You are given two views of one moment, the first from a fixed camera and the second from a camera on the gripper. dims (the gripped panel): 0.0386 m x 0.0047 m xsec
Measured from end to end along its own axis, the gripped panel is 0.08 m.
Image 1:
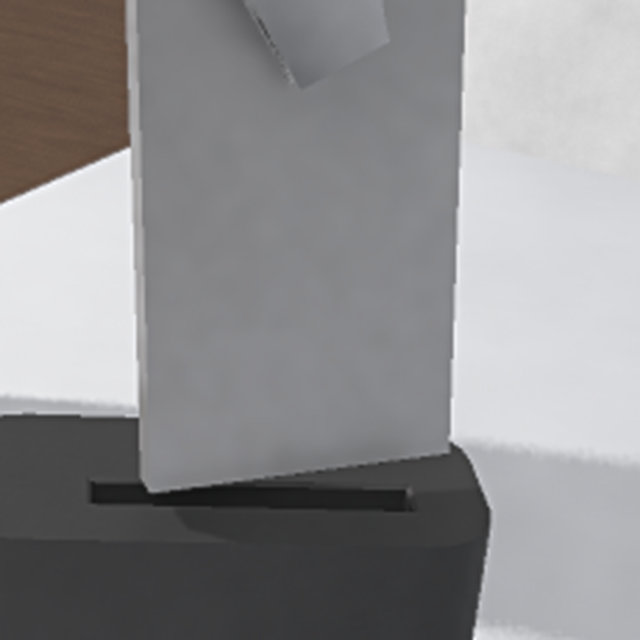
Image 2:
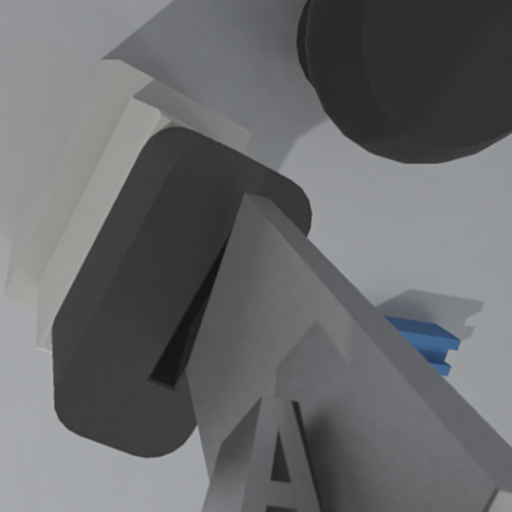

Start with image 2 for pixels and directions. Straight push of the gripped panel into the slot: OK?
Not yet. Swing the gripped panel's back end 7° right, pivoting on its tip. Twist it 13° clockwise, as seen from its back end. Shift the gripped panel 2.3 mm left and 4.8 mm down in the image. Then slide it straight in.
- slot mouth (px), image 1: x=252, y=494
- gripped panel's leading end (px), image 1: x=297, y=466
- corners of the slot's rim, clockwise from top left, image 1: x=91, y=478, x=406, y=486, x=414, y=509, x=90, y=502
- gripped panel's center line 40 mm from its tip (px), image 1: x=299, y=147
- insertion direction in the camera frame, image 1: [-0.09, 0.91, 0.41]
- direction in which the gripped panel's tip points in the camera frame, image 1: [0.00, 0.94, 0.34]
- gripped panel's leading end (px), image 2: x=225, y=287
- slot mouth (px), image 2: x=207, y=303
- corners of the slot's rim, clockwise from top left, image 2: x=243, y=211, x=268, y=224, x=174, y=388, x=150, y=378
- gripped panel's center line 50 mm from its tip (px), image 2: x=296, y=447
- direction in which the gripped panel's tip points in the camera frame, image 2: [-0.03, -0.30, 0.95]
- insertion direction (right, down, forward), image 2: [-0.14, -0.28, 0.95]
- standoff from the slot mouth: 3.9 mm
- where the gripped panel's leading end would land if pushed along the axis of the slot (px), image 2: x=219, y=280
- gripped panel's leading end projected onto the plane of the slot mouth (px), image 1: x=295, y=494
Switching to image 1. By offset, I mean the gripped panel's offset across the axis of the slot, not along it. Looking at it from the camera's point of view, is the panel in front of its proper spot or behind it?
behind
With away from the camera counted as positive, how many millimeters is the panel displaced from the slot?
0.9 mm
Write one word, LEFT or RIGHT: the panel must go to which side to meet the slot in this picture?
LEFT
